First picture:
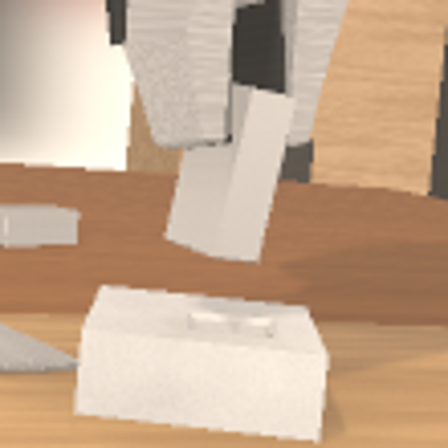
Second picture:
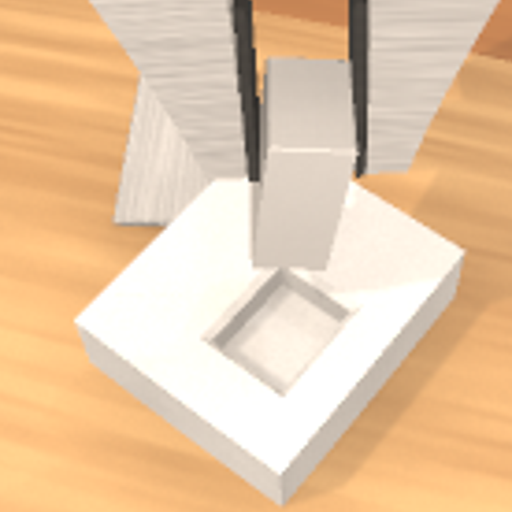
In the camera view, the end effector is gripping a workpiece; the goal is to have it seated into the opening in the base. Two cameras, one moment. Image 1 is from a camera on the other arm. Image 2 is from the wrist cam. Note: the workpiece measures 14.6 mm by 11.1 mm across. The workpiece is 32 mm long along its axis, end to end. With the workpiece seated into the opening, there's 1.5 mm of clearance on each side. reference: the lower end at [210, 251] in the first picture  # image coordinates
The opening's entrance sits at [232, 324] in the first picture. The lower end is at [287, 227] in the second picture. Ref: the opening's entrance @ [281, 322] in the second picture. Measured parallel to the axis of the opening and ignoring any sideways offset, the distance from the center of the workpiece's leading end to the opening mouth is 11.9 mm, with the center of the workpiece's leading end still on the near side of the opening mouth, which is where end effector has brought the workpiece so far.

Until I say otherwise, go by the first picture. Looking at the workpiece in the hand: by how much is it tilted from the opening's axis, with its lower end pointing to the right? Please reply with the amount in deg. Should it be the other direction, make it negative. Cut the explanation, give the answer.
-7.5
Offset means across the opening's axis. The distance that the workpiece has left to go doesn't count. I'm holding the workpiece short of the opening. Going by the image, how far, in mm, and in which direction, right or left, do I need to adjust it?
5.4 mm, right
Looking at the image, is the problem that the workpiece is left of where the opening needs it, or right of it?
It's left of it.
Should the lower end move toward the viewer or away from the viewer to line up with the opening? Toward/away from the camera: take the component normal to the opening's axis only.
toward
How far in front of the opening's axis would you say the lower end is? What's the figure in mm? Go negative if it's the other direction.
-8.1
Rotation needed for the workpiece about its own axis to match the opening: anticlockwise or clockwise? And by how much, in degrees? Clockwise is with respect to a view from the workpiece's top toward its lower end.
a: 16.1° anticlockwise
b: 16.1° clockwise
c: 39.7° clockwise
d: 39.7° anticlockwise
c
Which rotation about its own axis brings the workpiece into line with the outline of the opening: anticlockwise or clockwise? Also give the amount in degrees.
clockwise, 39.7°
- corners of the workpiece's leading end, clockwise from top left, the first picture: [164, 239], [207, 244], [257, 263], [213, 257]
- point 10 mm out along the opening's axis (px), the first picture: [237, 270]
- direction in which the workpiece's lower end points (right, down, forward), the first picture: [-0.21, 0.97, 0.10]
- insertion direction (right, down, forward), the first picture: [-0.09, 0.99, 0.09]
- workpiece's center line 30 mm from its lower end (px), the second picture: [309, 110]
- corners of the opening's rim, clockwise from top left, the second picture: [281, 261], [351, 307], [281, 387], [211, 336]
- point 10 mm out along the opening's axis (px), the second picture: [280, 289]
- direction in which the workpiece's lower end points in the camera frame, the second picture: [-0.12, 0.45, 0.88]
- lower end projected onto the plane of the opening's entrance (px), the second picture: [288, 269]
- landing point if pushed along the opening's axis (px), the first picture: [204, 313]
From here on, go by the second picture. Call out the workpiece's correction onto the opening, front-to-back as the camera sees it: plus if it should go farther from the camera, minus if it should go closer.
-9.6 mm
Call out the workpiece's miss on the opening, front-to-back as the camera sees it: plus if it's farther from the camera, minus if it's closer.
+9.6 mm
